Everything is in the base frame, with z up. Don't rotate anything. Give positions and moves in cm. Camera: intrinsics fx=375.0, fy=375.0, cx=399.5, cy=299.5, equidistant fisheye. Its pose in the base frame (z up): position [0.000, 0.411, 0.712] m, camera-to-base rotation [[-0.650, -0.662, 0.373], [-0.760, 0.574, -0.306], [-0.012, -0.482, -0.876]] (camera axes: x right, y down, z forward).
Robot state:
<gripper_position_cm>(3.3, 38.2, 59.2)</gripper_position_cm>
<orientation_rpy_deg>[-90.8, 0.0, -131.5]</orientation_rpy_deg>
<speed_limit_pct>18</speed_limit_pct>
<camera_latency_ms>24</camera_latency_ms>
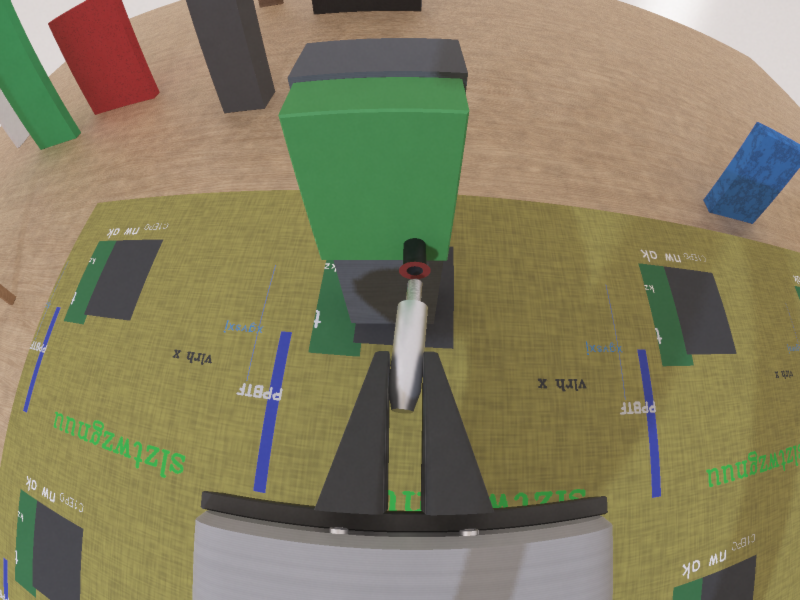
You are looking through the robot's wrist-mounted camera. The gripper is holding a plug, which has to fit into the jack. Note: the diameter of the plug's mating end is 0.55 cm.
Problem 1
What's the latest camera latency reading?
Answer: 24 ms
